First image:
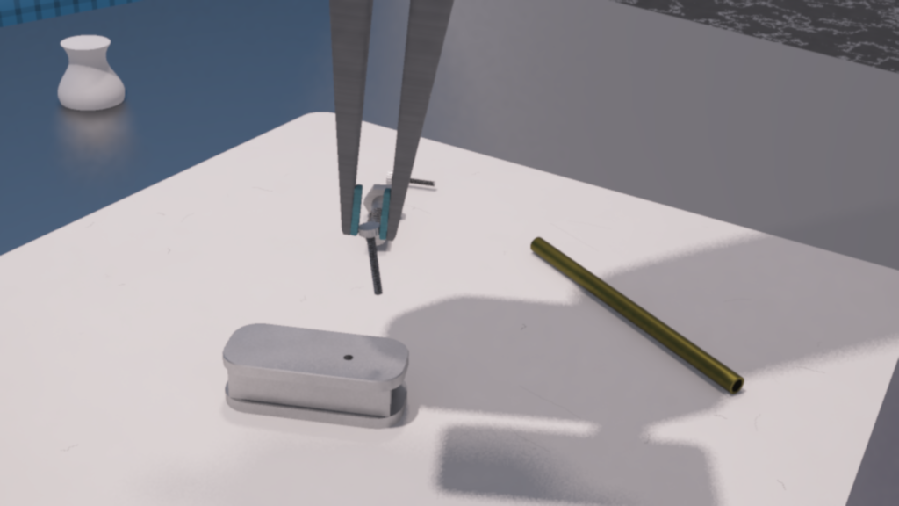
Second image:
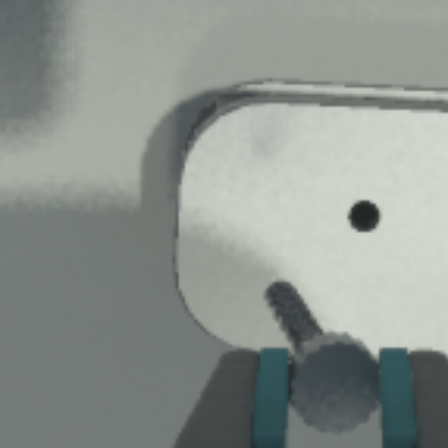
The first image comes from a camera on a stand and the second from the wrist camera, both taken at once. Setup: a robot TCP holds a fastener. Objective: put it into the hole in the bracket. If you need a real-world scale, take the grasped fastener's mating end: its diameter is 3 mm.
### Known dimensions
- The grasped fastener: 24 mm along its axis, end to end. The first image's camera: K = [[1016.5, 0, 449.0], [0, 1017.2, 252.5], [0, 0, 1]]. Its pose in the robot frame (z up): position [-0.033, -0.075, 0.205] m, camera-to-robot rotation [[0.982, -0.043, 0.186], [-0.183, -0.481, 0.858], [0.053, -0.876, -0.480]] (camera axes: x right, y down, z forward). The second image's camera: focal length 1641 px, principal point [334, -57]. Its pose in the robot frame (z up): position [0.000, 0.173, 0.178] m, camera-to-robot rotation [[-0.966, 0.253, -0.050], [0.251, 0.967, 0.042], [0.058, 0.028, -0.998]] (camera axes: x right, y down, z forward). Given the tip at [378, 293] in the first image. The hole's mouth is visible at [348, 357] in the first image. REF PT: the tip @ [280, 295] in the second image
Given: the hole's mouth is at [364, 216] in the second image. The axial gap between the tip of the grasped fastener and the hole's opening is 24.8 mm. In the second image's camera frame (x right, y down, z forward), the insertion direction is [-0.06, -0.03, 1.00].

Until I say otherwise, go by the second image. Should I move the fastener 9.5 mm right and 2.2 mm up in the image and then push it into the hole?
Not yet. Swing the fastener's rear end 9 degrees left and 3 degrees up in the image, pivoting on its tip. Then make that move, and guide it straight in.
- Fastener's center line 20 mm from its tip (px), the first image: [370, 238]
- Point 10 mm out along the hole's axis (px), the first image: [348, 332]
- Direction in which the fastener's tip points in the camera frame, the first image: [0.10, 0.90, 0.42]
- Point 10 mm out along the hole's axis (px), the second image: [372, 236]
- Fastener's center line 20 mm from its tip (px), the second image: [326, 369]
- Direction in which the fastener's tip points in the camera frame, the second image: [-0.21, -0.08, 0.97]
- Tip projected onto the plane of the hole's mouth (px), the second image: [274, 238]
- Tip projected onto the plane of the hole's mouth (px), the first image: [377, 356]
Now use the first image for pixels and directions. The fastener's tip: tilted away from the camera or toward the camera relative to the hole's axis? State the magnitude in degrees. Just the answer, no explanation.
Toward, 4 degrees
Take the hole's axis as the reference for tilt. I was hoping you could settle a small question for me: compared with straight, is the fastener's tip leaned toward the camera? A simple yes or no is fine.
Yes
